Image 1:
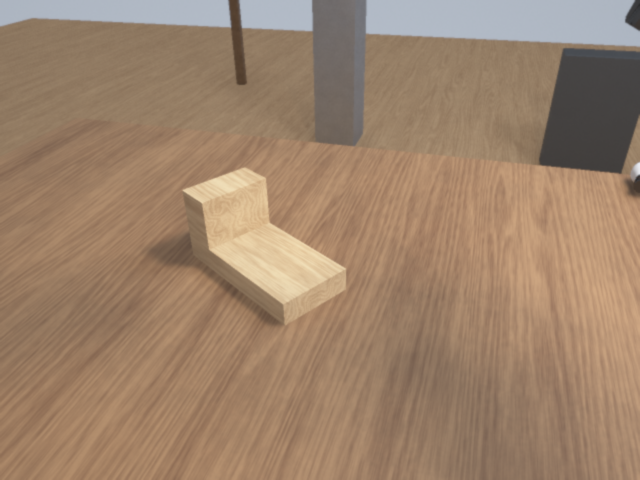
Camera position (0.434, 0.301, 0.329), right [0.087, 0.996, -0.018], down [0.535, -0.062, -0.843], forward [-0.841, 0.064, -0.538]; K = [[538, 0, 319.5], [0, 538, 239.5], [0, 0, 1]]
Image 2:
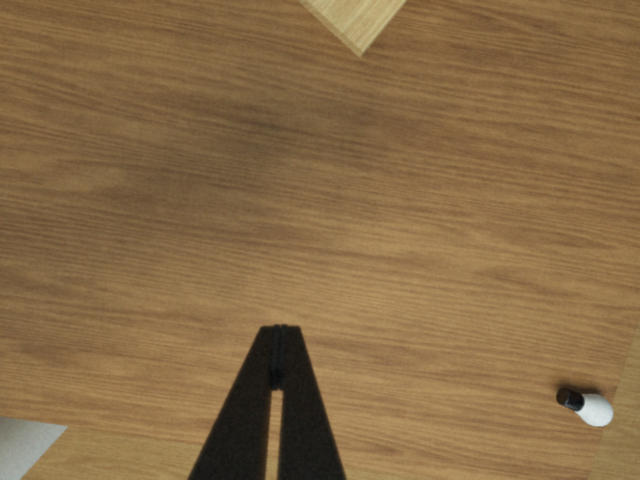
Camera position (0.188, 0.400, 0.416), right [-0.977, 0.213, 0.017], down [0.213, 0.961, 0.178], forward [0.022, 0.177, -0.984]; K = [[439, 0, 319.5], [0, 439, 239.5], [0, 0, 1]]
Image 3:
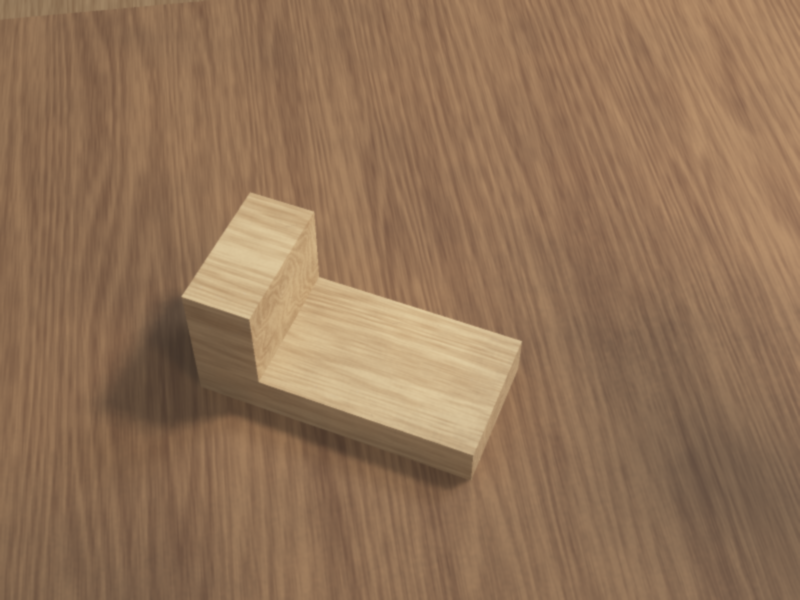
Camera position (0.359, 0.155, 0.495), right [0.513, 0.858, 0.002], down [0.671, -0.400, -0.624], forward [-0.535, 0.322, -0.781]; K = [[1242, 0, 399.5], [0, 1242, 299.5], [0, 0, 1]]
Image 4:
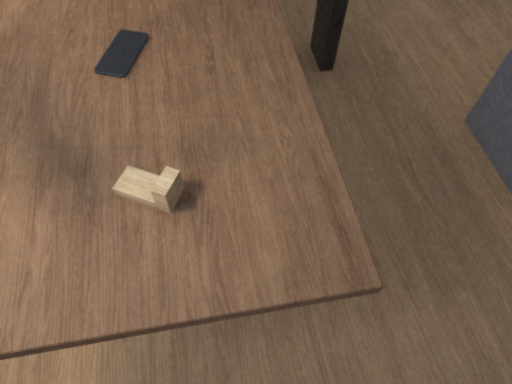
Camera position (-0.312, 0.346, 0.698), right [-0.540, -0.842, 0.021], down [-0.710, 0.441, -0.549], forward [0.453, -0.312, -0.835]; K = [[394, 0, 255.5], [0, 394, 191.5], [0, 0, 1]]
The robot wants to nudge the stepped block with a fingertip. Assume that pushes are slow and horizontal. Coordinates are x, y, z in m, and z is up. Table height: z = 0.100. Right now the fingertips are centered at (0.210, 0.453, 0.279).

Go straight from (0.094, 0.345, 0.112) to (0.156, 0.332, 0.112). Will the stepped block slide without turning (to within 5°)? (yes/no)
no
